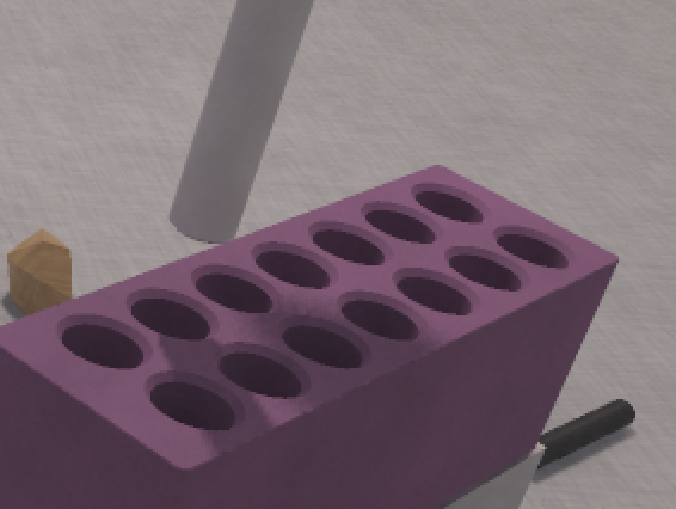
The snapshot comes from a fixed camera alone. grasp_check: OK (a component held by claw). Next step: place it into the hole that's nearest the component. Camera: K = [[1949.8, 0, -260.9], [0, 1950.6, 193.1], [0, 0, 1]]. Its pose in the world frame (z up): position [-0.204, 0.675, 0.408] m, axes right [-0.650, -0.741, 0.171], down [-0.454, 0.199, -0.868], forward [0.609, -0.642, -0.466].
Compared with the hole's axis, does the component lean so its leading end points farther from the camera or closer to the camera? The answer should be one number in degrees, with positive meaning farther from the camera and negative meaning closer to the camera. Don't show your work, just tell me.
0.0
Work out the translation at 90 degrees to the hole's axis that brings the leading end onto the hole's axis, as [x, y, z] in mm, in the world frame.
[-0.4, 1.0, 0.0]
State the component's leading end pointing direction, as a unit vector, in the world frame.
[0.00, 0.00, -1.00]
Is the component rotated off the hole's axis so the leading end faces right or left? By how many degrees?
right, 0.1 degrees
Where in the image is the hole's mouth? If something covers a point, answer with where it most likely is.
(172, 313)
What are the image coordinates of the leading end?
(201, 227)
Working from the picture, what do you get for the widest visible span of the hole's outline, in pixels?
82 px
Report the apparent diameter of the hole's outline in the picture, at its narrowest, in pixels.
38 px
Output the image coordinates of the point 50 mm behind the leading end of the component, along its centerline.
(256, 57)
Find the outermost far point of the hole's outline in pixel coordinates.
(178, 296)
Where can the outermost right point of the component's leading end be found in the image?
(231, 237)
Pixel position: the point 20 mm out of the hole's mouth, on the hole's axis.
(193, 250)
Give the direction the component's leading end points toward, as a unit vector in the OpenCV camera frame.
[-0.17, 0.87, 0.46]
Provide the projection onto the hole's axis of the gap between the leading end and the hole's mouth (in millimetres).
26.5 mm
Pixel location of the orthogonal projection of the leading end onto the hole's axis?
(200, 229)
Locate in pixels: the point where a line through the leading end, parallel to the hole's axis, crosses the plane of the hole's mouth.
(173, 312)
